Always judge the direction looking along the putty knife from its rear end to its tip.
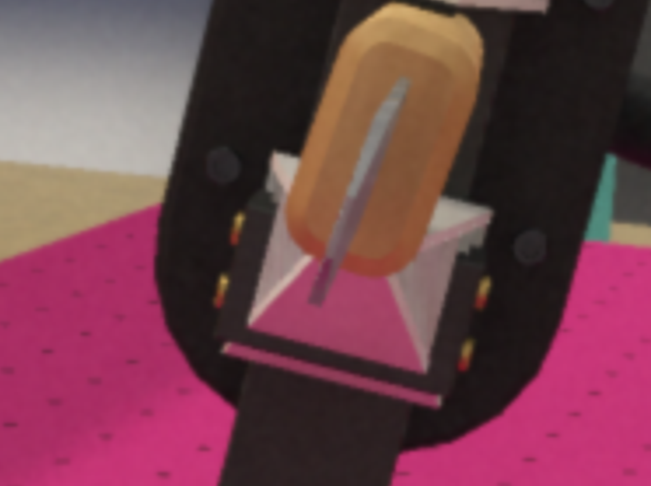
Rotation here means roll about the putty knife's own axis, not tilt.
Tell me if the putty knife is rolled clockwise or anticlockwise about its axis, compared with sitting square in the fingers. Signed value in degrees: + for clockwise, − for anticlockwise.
-5
